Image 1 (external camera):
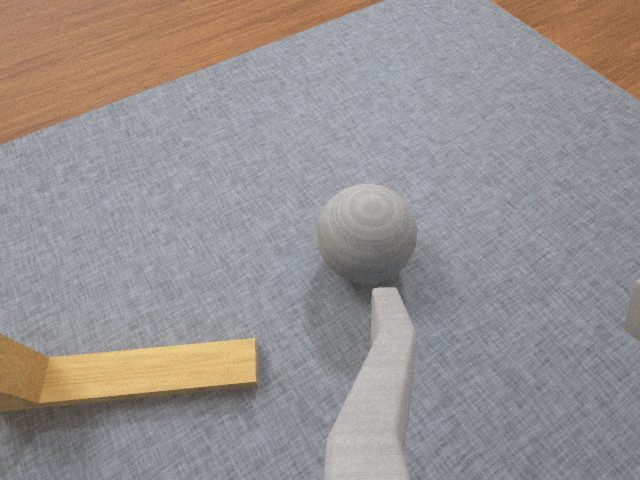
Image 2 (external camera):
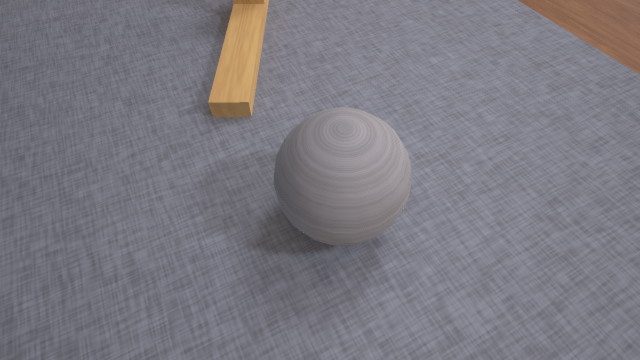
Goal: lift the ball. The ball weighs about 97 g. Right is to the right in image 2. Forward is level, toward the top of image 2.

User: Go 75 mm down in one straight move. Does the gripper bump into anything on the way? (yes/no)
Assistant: no
